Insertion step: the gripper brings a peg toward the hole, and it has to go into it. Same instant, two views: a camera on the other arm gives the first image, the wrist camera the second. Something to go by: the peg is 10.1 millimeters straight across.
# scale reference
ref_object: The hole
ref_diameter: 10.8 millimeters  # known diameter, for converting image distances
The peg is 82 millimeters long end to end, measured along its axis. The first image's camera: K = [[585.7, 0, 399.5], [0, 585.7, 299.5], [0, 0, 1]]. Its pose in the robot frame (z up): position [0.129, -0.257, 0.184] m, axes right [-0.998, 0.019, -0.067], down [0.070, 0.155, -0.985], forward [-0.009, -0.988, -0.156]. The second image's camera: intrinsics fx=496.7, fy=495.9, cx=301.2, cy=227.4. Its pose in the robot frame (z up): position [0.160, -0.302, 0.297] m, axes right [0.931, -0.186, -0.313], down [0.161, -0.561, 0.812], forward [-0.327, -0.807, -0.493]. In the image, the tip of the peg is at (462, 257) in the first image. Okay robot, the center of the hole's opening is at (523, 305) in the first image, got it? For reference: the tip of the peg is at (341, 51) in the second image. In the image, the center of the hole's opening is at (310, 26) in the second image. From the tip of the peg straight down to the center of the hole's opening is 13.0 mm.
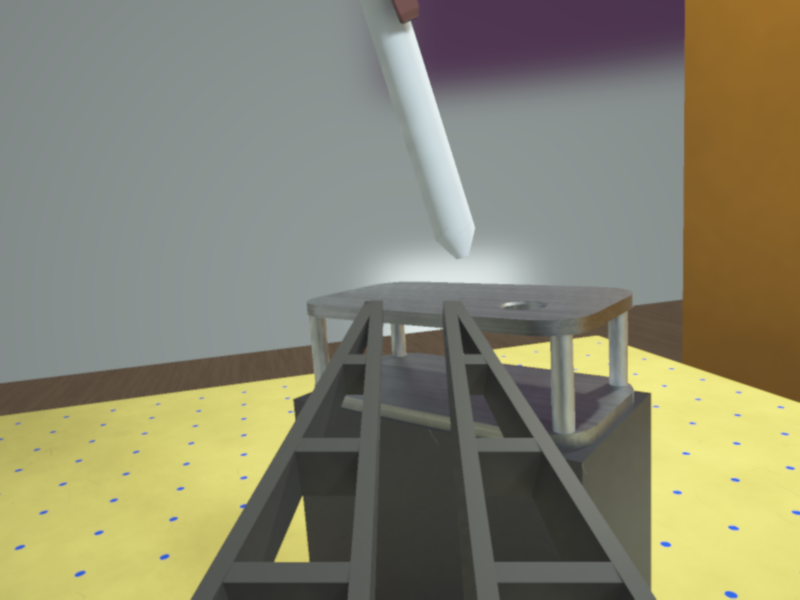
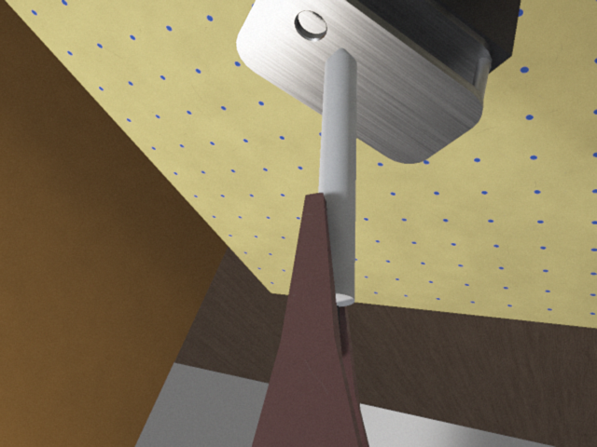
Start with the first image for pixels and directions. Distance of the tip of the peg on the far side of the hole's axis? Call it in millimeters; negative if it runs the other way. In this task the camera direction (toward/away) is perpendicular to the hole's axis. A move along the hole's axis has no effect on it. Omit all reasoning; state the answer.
-2.8

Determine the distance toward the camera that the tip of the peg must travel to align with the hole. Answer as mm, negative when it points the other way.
-2.8

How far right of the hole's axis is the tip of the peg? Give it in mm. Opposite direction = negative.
-14.5

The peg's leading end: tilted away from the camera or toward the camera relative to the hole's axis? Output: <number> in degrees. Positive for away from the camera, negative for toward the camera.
-5.3

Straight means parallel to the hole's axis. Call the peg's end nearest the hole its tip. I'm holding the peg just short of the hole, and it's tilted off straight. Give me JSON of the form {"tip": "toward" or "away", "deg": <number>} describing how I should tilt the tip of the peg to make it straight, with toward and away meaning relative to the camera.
{"tip": "away", "deg": 5.3}
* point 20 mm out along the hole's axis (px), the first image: (520, 225)
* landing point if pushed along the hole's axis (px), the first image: (465, 309)
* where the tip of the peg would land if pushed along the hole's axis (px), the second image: (352, 26)
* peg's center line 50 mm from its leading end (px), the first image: (401, 61)
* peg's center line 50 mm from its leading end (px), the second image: (337, 186)
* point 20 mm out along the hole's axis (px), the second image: (291, 64)

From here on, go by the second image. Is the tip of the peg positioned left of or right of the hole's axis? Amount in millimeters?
right, 12.6 mm

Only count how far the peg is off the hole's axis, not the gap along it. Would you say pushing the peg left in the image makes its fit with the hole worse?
No
